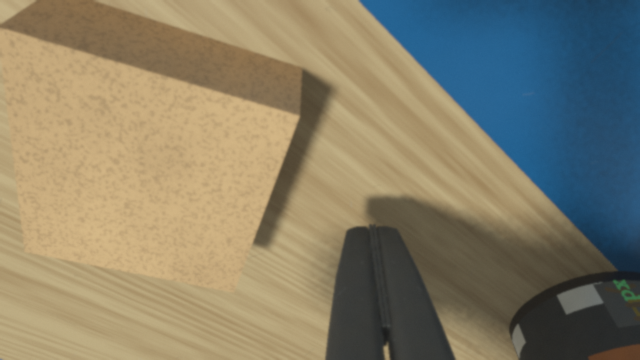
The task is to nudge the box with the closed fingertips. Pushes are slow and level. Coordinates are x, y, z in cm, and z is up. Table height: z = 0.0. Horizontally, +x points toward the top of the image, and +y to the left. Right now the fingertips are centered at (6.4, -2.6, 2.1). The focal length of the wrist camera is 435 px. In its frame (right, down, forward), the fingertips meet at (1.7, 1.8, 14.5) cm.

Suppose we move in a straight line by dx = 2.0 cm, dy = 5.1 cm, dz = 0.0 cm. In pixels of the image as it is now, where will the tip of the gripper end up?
(208, 191)

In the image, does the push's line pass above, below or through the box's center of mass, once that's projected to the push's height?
Through it

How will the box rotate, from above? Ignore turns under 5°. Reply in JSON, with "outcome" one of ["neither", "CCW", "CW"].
{"outcome": "neither"}

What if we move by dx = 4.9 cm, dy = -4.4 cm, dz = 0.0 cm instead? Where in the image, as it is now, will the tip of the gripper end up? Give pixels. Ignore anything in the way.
(553, 104)
